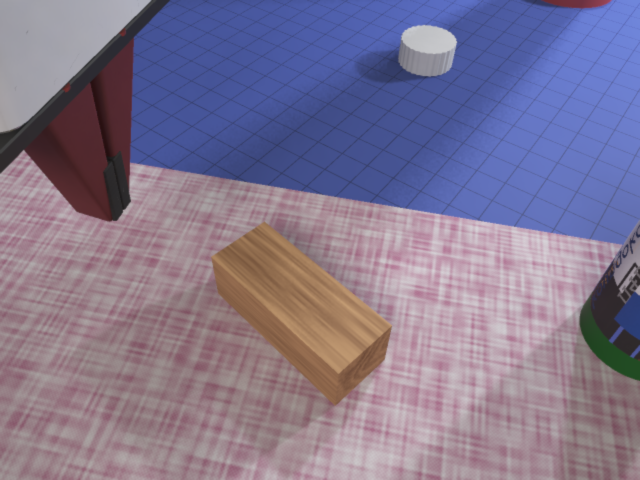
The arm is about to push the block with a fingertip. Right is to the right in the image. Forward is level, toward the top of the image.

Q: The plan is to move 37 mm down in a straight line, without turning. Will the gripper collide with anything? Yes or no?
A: No
